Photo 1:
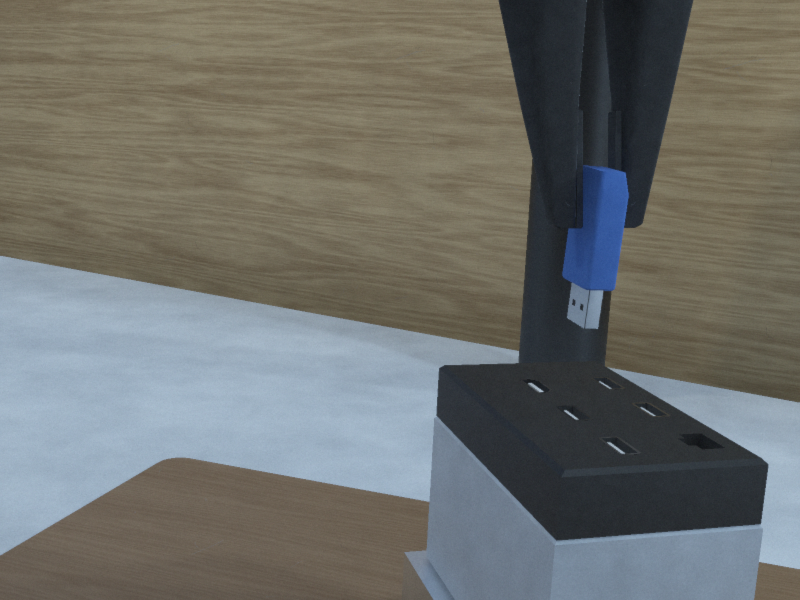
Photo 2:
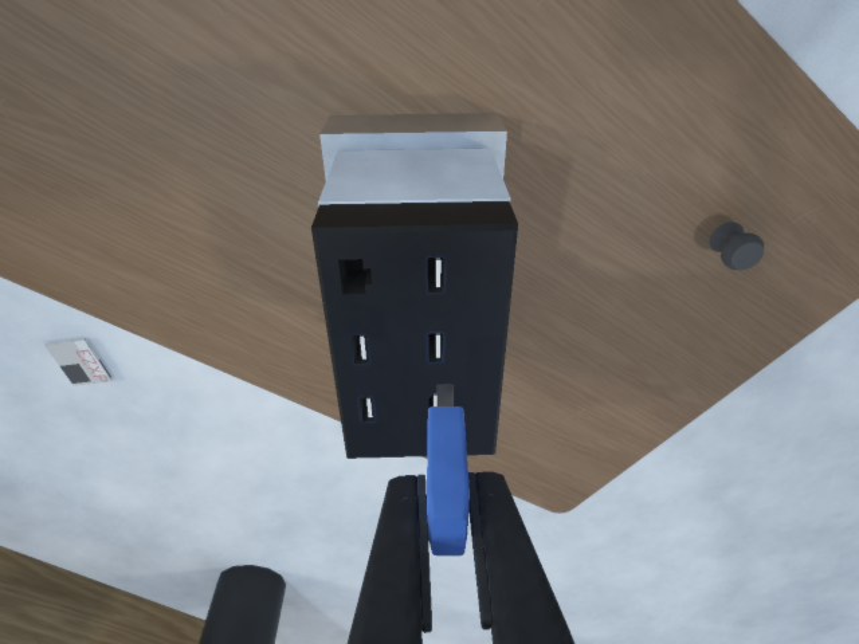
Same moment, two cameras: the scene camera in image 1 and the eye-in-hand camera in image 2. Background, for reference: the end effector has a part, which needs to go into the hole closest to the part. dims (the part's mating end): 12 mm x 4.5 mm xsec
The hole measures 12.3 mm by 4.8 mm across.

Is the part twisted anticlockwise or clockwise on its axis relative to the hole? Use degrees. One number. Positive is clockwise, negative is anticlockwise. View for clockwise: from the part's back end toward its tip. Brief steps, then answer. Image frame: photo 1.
Across its tip, its midline runs from (575, 323) to (589, 323)
Matched to the hole, that would run from (575, 323) to (589, 323)
So it's rolled about 0°
Answer: 0
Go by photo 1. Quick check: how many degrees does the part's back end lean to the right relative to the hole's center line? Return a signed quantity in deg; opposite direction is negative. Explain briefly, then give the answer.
Tip at (582, 323)
30 mm back along its center line: (596, 222)
If it were straight, that would be at (591, 221)
The difference has a component of 5.4 px to the right
At about 3.56 px/mm, that's 5.4 / 3.56 = 1.5 mm
Its back end leans asin(1.5 / 30) = 3° that way, so its tip points to the left
Answer: 3
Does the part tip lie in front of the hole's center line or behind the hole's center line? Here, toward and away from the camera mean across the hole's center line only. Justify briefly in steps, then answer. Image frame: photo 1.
Photo 1: tip at (582, 323), hole at (574, 412)
Photo 2: tip at (444, 399), hole at (435, 347)
Let g be the gap along the axis, d the offset away from photo 1's camera, and s the offset to the right in photo 1
s ≈ 0.0 mm
In photo 1 it looks 26.0 mm out along the axis: 0.95 g + 0.3 d = 26.0
In photo 2 it looks 1.8 mm across the axis (right is positive): -0.49 d - 0.87 s = 1.8
Solving: g = 28.5 mm, d = -3.7 mm
Answer: in front
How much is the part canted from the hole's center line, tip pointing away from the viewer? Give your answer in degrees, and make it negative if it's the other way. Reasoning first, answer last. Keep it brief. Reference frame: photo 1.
If it were straight, the part would be seen about 78° from end-on
It's seen about 76° from end-on
Its back end leans 78 - 76 = 2° toward the viewer, so its tip points away from the viewer
Answer: 2
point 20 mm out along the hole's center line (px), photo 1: (579, 348)
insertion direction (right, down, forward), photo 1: [-0.05, 0.98, 0.20]
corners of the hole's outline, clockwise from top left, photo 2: (428, 333), (442, 333), (442, 361), (428, 362)
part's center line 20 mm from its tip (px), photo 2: (446, 450)
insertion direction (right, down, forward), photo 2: [-0.03, -0.58, 0.81]
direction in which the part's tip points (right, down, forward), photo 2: [0.01, -0.54, 0.84]
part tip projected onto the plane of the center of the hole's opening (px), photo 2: (440, 340)
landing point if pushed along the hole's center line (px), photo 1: (574, 416)
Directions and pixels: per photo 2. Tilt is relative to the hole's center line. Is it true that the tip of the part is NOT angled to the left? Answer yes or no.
yes
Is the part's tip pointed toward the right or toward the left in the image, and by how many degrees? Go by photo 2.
Toward the right, 2°
